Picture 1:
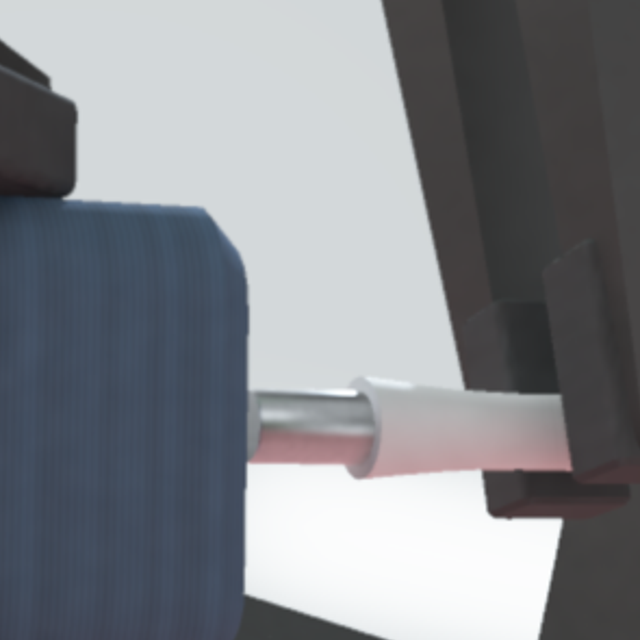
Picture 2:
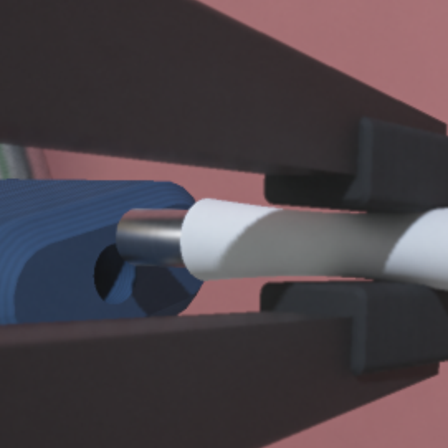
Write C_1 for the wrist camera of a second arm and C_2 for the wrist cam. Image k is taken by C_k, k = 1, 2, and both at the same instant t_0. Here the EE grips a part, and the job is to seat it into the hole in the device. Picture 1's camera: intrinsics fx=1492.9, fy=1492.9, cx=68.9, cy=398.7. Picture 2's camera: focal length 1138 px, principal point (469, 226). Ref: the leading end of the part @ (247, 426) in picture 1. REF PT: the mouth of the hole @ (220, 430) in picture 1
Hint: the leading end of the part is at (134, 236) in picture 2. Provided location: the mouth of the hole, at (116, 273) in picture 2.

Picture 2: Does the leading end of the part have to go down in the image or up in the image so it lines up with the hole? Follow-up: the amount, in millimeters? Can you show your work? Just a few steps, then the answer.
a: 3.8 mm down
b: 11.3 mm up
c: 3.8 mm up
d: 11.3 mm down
Tip at (134, 236), hole at (116, 273)
Gap along the axis ≈ 3.5 mm
Pushed straight in, it lands at (107, 235)
Its miss has a component of 37.8 px up in the image
Scale that way ≈ 9.86 px/mm
Offset = 37.8 / 9.86 = 3.8 mm
So: a
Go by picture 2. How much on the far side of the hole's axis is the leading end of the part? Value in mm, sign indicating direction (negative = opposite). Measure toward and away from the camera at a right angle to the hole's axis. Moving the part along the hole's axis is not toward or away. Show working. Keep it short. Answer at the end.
Picture 2: tip at (134, 236), hole at (116, 273)
Picture 1: tip at (247, 426), hole at (220, 430)
Let g be the gap along the axis, d the offset away from picture 2's camera, and s the offset downward in picture 2
s ≈ -3.8 mm
In picture 2 it looks 1.5 mm out along the axis: 0.74 g + 0.68 d + 0.01 s = 1.5
In picture 1 it looks -0.3 mm across the axis (down is positive): 0.96 d - 0.29 s = -0.3
Solving: g = 3.4 mm, d = -1.5 mm
So: -1.5
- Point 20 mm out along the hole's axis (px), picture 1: (474, 435)
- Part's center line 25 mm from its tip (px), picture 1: (547, 432)
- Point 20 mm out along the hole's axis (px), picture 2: (278, 283)
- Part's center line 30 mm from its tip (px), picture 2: (398, 247)
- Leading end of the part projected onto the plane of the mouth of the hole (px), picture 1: (202, 425)
